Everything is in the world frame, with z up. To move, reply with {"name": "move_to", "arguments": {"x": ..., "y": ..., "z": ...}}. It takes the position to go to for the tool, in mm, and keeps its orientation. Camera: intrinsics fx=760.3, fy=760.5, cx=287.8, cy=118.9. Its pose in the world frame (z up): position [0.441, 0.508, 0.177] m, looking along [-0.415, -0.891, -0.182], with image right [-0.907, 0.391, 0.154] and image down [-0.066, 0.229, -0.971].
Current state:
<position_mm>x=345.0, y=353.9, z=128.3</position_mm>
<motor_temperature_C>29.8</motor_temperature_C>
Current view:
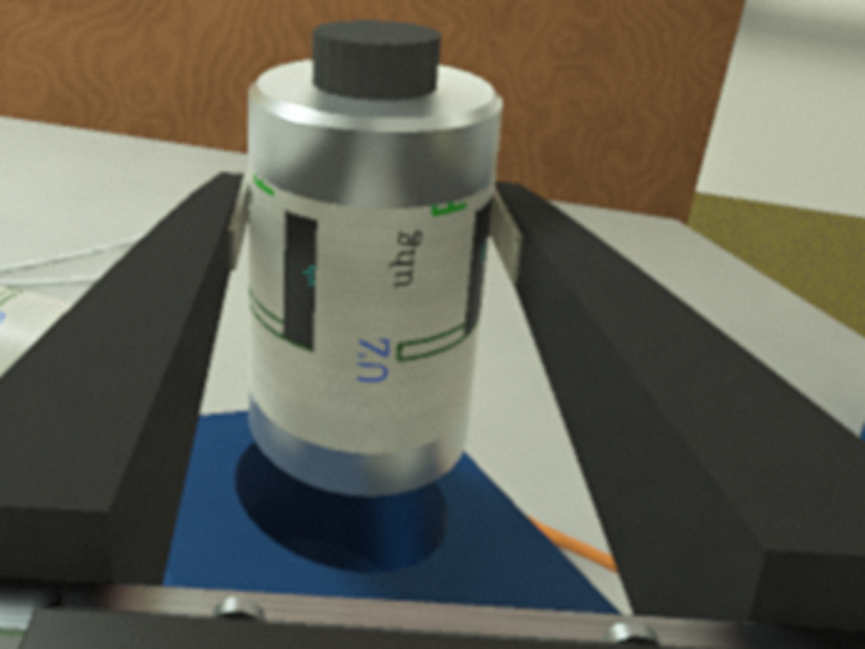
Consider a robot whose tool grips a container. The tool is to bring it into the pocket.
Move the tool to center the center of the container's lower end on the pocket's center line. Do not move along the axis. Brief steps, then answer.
Now at x=345.0, y=353.9, z=128.3
Move by x=-1.7, y=-3.5, z=0.0
x: 345.0 - 1.7 = 343.3
y: 353.9 - 3.5 = 350.4
z: 128.3 + 0.0 = 128.3
Final answer: {"name": "move_to", "arguments": {"x": 343.3, "y": 350.4, "z": 128.3}}
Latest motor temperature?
29.8 C
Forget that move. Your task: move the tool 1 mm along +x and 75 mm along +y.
{"name": "move_to", "arguments": {"x": 346.0, "y": 428.9, "z": 128.3}}
